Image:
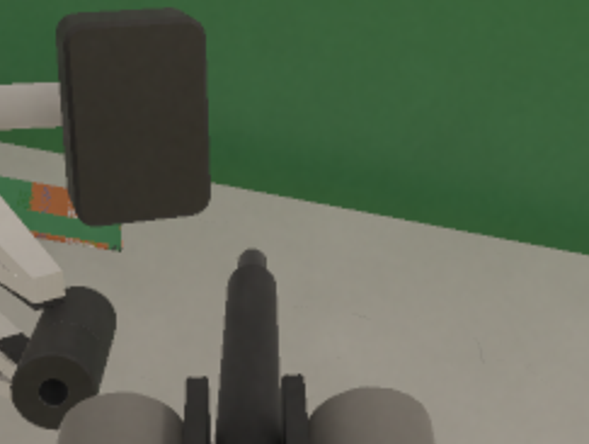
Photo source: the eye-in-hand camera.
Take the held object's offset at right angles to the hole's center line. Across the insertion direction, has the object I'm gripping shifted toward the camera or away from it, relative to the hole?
It has shifted toward the camera.
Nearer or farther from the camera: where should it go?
farther
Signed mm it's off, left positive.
-22.4 mm
